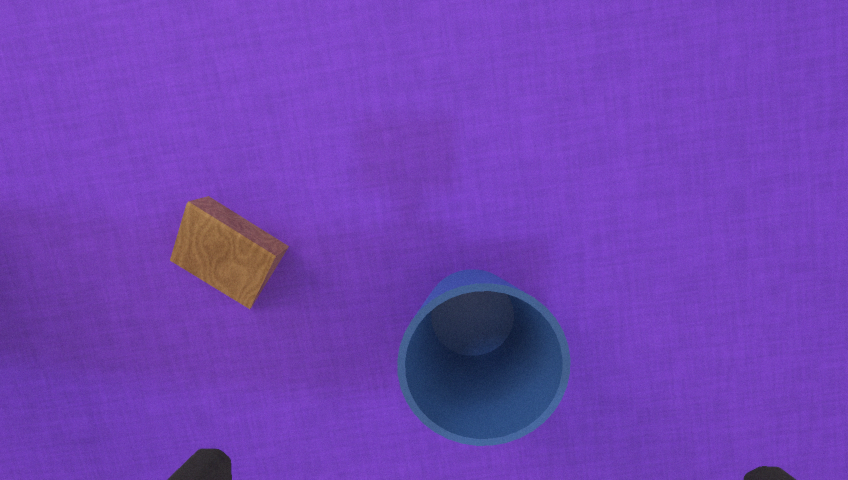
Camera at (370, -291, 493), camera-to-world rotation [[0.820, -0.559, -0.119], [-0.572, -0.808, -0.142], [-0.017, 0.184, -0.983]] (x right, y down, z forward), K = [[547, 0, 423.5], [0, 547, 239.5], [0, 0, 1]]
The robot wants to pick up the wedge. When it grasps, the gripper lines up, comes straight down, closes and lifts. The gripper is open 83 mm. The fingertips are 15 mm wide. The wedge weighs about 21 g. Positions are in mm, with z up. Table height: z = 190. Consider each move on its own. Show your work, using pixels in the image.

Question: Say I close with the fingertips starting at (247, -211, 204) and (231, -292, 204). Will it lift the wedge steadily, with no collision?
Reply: Open fingertips: (152, 146) and (226, 286)
Their height above the table: 14 mm
Way in: clear.
The fingers overlap it by 12 mm from their tips.
They meet a corner or a slope.
That's too steep for friction to hold.
Answer: No.

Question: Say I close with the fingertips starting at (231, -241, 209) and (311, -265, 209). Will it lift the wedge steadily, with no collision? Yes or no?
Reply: Open fingertips: (162, 211) and (309, 162)
Their height above the table: 19 mm
Way in: clear.
The fingers overlap it by 7 mm from their tips.
They meet a corner or a slope.
That's too steep for friction to hold.
Answer: No
